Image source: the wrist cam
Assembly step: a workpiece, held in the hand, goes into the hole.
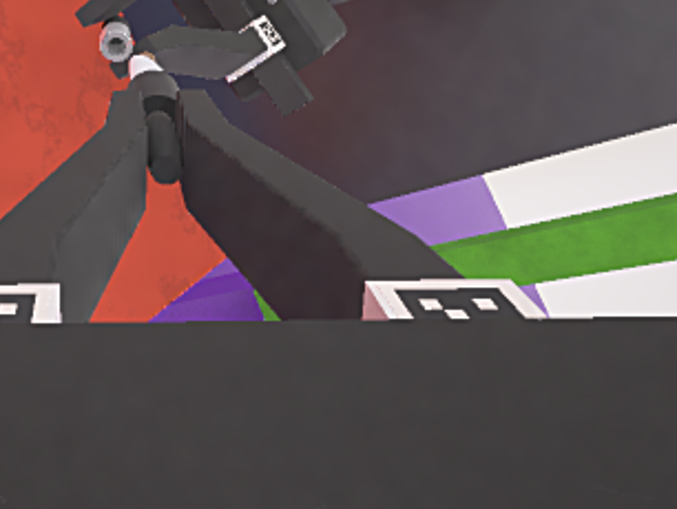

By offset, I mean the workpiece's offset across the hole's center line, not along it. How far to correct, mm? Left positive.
9 mm
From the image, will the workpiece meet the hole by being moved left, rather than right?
Yes
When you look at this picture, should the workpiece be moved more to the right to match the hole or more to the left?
left
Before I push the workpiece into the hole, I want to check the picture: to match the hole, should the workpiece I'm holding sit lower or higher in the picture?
higher
